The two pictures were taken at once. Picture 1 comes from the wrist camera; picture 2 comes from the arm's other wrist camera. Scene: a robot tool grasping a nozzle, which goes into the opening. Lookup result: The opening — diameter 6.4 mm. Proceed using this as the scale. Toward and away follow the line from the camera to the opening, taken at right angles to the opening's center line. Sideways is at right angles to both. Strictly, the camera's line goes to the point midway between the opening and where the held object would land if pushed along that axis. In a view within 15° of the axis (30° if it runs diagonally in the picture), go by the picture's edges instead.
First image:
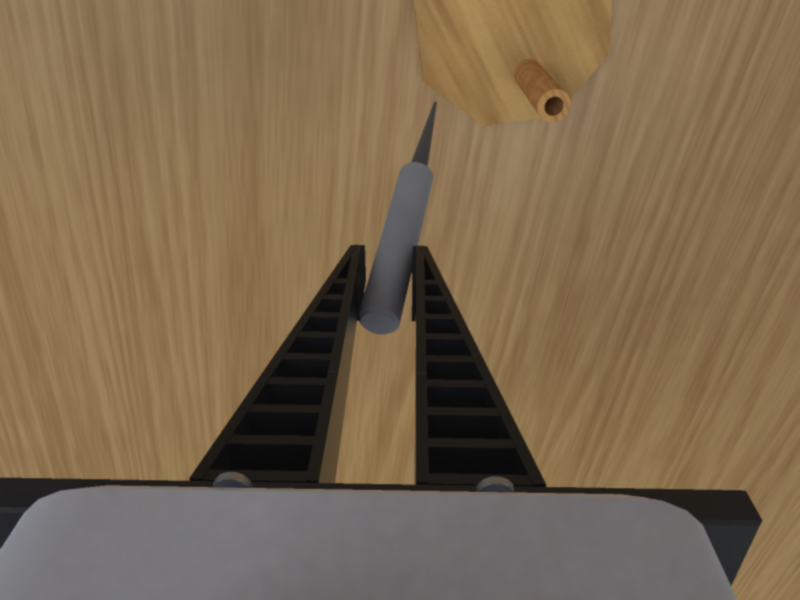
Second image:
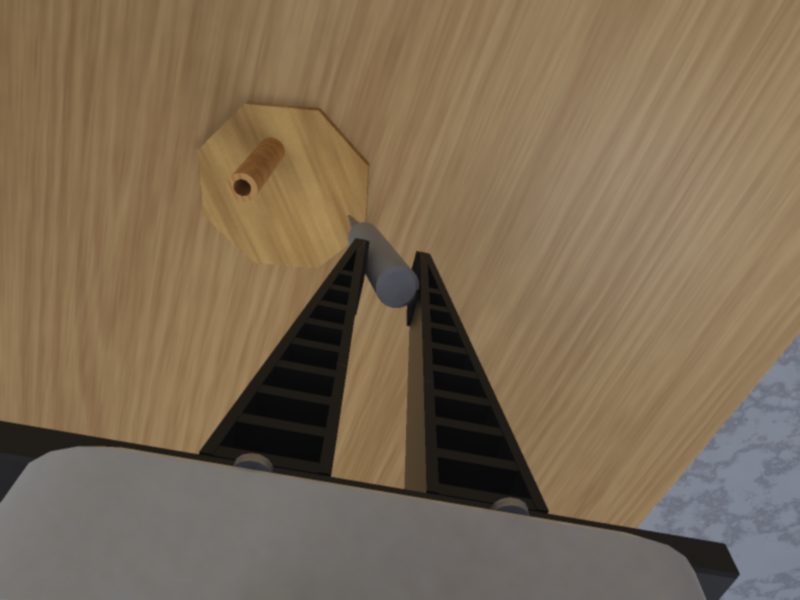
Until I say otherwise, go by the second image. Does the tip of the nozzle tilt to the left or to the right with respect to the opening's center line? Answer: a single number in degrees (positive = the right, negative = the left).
-6
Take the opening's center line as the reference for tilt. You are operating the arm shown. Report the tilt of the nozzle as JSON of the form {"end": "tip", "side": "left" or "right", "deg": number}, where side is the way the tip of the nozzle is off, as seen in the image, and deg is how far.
{"end": "tip", "side": "left", "deg": 6}
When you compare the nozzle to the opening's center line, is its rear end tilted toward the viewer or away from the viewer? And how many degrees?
19° toward
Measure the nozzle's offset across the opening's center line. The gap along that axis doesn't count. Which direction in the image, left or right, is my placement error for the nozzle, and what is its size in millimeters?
Right, 38 mm
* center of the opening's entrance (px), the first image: (553, 106)
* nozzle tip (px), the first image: (435, 103)
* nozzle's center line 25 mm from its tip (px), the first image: (423, 148)
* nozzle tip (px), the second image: (349, 216)
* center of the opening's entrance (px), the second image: (242, 187)
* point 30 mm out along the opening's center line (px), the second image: (215, 221)
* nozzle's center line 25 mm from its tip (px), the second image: (358, 229)
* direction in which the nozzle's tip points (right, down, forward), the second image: [-0.20, -0.30, 0.93]
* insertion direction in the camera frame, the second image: [0.05, -0.51, 0.86]
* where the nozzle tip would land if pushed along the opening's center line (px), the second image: (349, 216)
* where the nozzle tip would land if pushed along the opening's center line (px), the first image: (435, 102)
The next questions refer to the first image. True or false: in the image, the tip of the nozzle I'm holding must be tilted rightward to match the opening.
False
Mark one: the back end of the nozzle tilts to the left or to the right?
left
